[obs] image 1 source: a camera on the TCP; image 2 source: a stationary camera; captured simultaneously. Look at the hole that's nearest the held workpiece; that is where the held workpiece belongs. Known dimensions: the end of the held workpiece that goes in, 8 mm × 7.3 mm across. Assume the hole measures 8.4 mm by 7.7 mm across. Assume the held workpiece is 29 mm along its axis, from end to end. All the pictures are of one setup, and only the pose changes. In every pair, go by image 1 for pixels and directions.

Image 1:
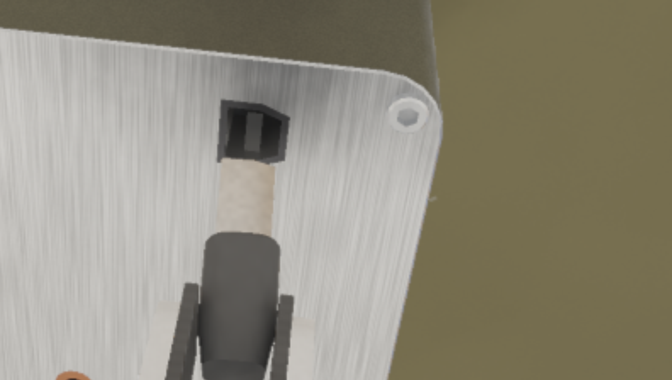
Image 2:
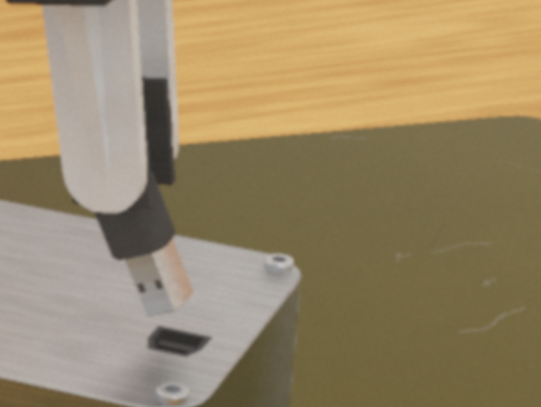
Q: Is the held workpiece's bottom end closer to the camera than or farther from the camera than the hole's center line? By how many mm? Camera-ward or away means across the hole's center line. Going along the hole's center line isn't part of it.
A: farther, 2 mm
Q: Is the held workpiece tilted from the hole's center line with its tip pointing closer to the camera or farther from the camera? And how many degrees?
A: closer, 23.6°
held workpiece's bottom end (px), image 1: (247, 174)
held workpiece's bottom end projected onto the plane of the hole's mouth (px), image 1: (252, 147)

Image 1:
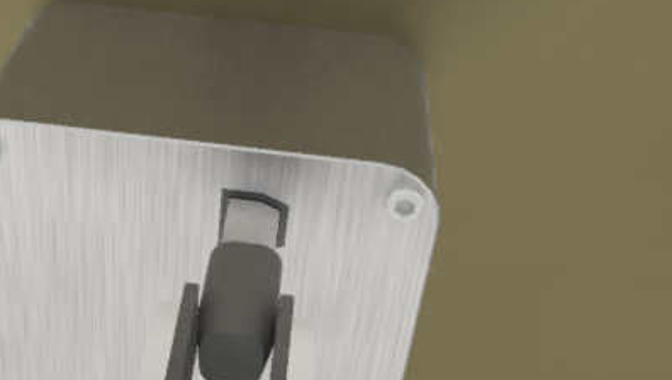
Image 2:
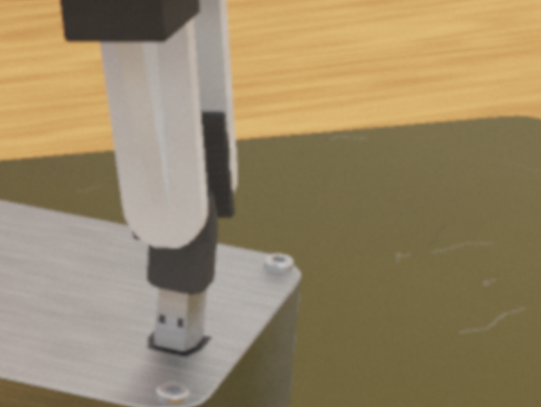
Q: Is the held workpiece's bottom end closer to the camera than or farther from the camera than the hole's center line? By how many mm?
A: 0 mm
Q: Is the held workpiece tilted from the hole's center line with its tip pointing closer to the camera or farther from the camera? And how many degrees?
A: 0.0°
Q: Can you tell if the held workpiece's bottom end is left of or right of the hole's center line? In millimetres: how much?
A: 0 mm
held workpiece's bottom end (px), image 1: (253, 222)
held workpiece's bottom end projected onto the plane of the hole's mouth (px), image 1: (253, 222)

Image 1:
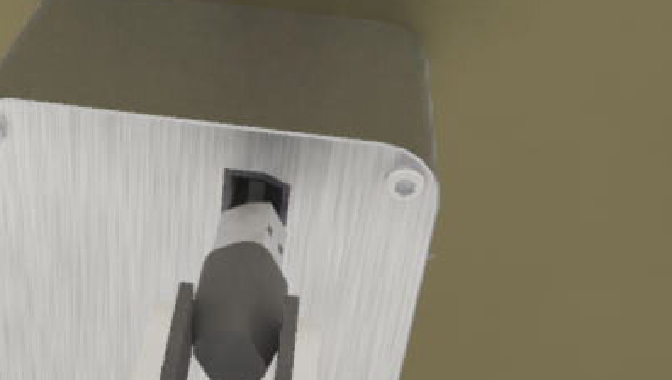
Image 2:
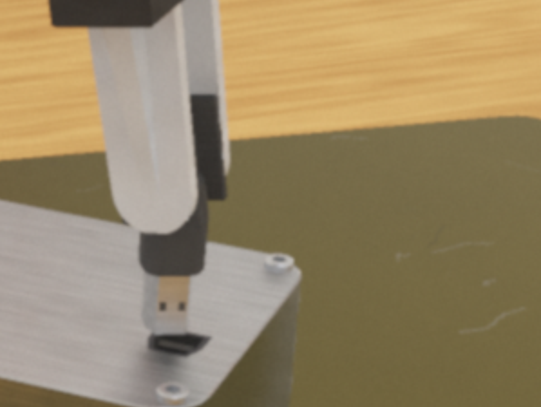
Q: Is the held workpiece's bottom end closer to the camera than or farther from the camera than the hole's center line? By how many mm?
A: farther, 2 mm
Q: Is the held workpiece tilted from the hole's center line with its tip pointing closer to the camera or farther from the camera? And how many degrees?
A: farther, 0.4°
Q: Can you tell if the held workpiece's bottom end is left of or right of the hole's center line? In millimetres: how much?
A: right, 1 mm
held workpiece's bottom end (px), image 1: (256, 224)
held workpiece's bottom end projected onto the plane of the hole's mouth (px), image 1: (258, 213)

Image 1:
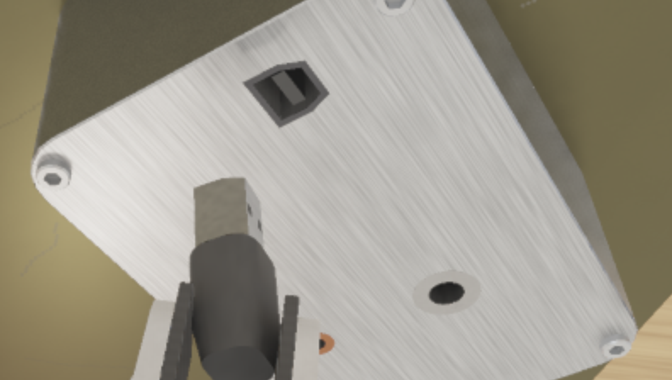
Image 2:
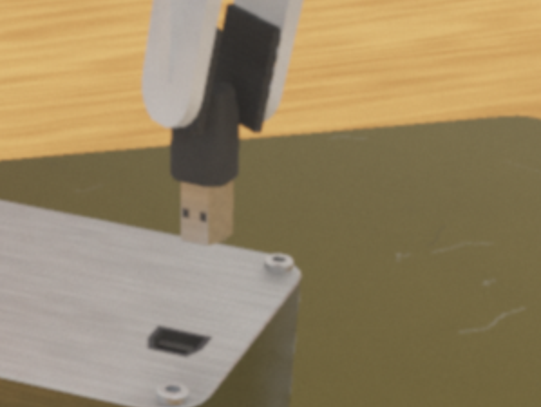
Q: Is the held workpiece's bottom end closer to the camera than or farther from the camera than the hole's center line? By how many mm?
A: farther, 5 mm
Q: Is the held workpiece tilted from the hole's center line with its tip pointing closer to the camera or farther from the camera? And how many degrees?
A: closer, 2.4°
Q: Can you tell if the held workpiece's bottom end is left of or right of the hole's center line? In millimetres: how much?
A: left, 9 mm
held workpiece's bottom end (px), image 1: (228, 195)
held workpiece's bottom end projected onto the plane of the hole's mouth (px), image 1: (228, 119)

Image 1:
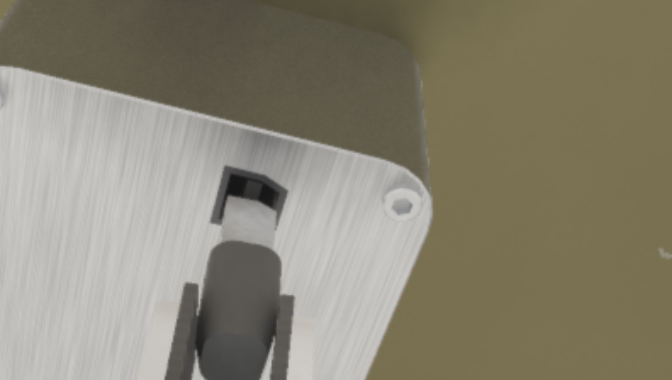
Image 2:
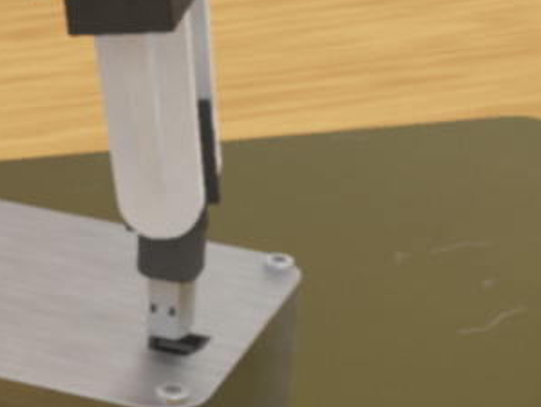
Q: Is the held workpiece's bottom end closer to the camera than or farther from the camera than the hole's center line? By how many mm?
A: farther, 2 mm
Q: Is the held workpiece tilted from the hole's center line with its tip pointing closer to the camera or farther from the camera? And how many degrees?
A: closer, 0.3°
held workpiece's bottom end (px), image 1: (248, 221)
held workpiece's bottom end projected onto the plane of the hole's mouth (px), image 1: (249, 212)

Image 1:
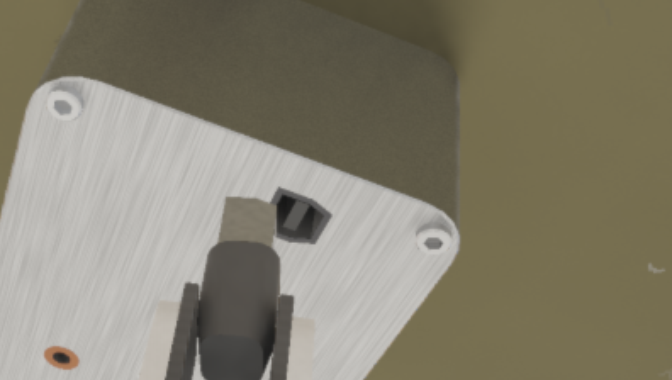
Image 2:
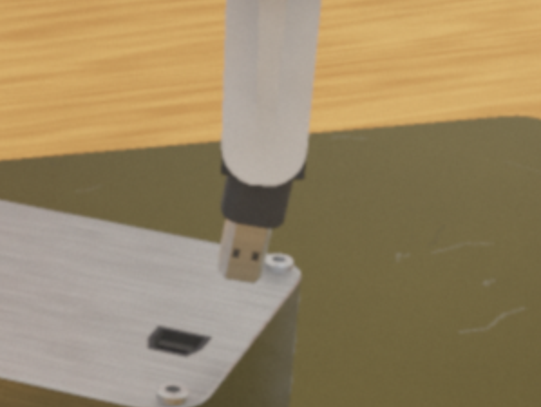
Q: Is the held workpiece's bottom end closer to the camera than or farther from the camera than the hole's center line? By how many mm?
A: closer, 10 mm
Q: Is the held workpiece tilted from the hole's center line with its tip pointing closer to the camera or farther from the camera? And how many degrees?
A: farther, 7.1°
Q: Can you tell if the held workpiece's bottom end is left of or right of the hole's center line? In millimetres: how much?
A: left, 7 mm
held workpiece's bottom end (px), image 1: (251, 219)
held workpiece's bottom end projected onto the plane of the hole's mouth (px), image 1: (263, 165)
